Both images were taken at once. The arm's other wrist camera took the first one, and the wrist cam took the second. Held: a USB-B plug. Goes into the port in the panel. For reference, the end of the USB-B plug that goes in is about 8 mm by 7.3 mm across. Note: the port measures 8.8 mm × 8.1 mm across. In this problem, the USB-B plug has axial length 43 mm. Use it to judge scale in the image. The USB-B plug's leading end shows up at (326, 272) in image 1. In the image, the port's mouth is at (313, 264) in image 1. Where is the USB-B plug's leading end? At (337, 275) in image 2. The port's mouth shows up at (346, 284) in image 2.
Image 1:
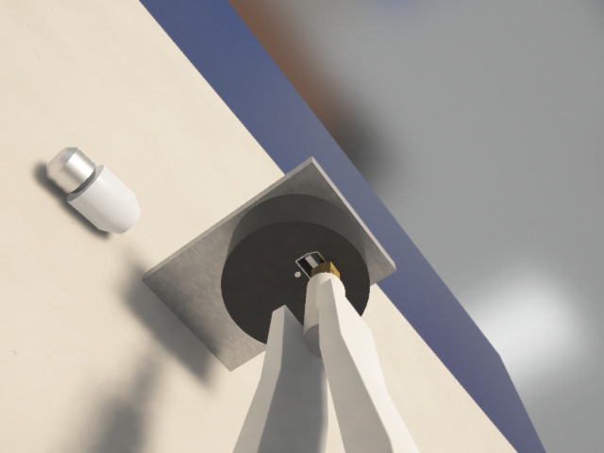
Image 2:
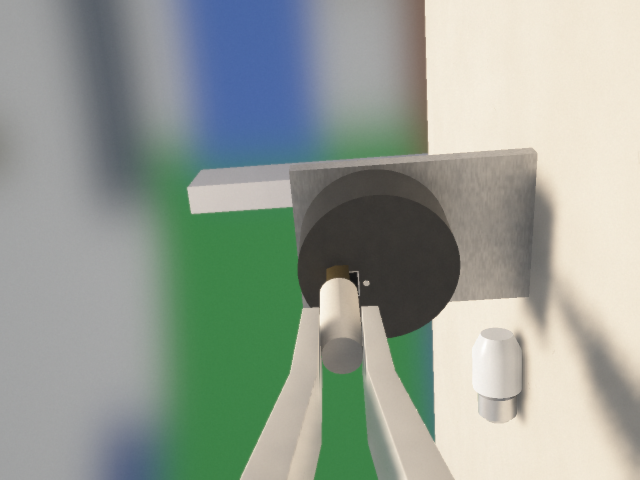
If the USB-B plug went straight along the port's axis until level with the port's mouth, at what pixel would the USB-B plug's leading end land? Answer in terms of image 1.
(326, 269)
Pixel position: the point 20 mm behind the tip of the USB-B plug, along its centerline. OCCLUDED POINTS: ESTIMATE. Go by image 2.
(339, 309)
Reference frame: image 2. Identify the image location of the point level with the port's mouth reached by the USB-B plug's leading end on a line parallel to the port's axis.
(337, 272)
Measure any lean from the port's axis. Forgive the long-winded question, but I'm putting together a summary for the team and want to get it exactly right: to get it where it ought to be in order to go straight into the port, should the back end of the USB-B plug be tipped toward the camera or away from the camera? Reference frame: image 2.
Toward
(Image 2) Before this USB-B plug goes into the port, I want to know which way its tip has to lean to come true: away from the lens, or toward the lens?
Away from the lens
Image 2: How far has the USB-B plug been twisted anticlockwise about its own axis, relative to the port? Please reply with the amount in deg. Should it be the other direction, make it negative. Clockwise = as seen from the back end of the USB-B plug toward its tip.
-2
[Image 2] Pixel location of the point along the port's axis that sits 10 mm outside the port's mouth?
(346, 299)
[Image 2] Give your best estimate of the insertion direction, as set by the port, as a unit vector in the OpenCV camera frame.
[0.02, -0.42, 0.91]
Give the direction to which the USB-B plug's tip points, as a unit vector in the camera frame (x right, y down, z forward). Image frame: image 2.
[0.00, -0.46, 0.89]
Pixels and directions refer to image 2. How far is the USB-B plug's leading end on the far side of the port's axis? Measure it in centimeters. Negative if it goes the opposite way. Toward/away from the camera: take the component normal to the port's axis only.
-0.4
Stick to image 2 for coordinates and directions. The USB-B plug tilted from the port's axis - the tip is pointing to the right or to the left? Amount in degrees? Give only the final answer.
1° left
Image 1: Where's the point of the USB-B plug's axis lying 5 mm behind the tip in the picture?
(326, 278)
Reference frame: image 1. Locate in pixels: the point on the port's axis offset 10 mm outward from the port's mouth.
(313, 278)
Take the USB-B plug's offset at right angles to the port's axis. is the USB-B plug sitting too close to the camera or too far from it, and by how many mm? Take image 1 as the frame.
too far from the camera, 2 mm
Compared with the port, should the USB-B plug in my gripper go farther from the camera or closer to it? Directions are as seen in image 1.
It should go closer to the camera.
